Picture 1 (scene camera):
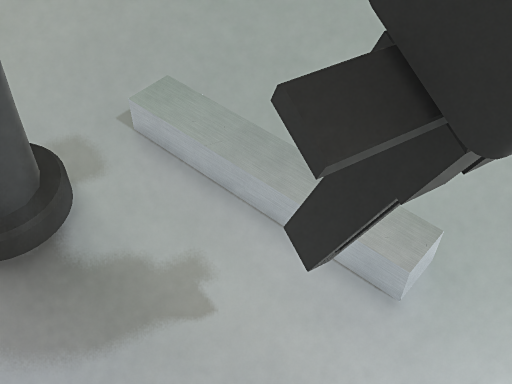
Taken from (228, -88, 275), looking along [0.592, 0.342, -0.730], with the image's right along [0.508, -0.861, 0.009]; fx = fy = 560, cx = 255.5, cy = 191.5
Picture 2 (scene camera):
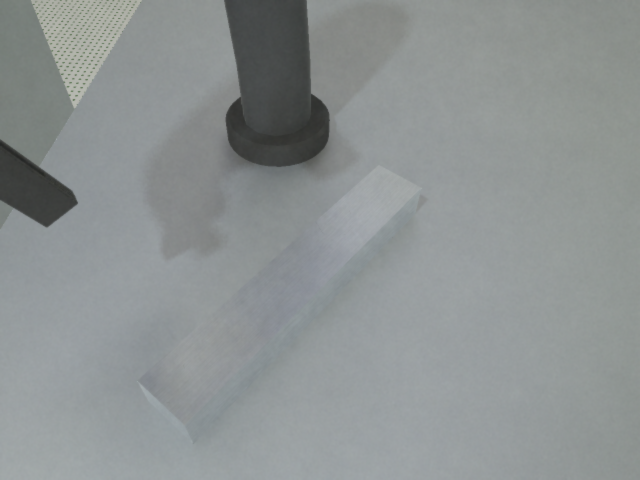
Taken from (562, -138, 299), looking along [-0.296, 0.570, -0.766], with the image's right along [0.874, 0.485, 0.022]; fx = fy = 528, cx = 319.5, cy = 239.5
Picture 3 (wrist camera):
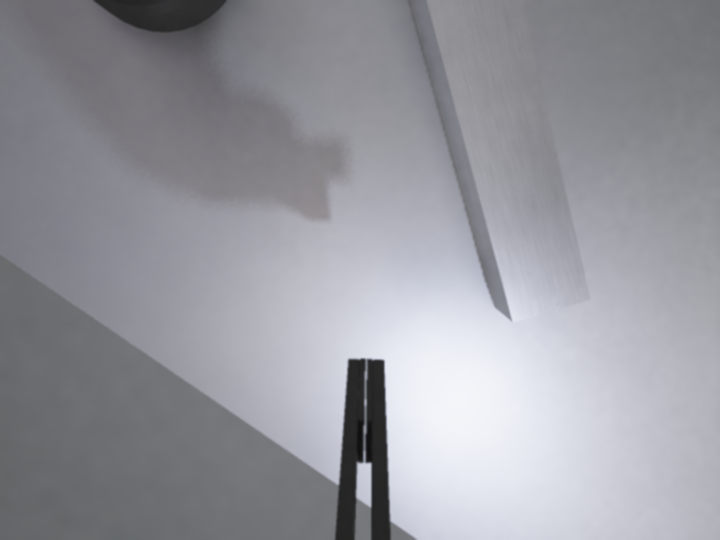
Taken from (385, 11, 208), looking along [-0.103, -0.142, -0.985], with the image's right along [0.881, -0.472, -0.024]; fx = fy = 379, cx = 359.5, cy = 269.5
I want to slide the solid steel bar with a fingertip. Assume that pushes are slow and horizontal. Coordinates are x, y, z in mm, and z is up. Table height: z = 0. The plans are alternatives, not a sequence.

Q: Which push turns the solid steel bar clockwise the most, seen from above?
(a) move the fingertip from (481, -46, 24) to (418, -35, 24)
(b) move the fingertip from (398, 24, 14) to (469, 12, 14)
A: (a)
